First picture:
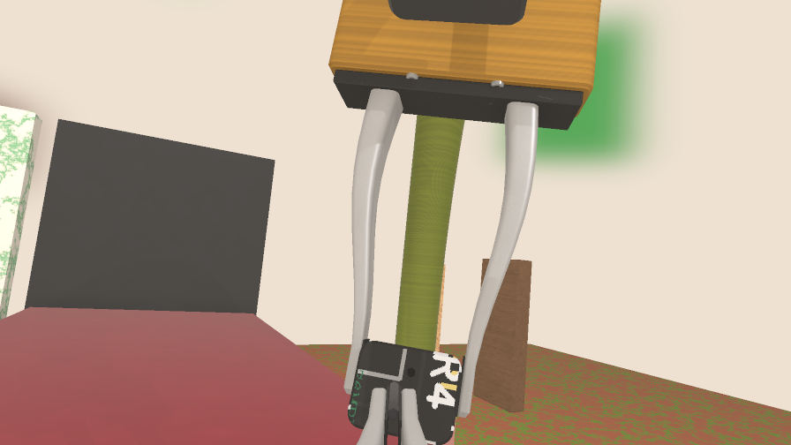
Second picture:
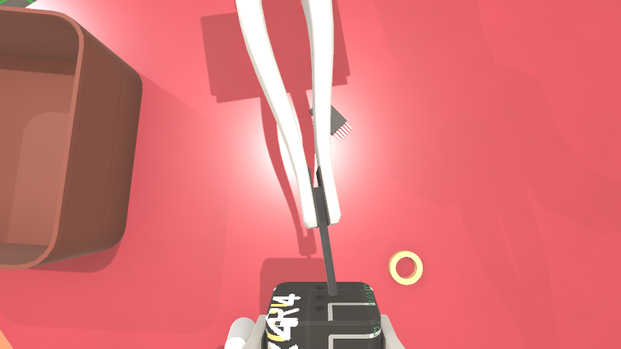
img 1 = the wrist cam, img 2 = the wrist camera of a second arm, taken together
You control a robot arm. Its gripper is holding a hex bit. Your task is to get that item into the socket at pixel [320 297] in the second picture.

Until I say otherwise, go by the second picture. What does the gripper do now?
Swing the hex bit's back end 9° right and 8° closer to the camera, pivoting on its tip. Twist it 7° clockwise, as seen from its back end. Shift the hex bit 5 mm left and 2 mm farther from the camera. Then push it straight in.
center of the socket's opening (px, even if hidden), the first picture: (406, 394)
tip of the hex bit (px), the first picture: (394, 385)
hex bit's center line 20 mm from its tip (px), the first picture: (393, 399)
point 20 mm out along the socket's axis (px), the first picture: (400, 397)
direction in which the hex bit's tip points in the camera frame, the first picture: [-0.02, 0.17, 0.98]
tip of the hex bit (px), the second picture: (333, 294)
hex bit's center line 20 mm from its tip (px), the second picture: (324, 236)
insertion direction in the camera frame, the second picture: [0.01, 0.99, 0.13]
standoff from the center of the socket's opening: 2 mm
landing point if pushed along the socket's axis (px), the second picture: (333, 300)
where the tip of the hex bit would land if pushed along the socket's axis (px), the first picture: (394, 385)
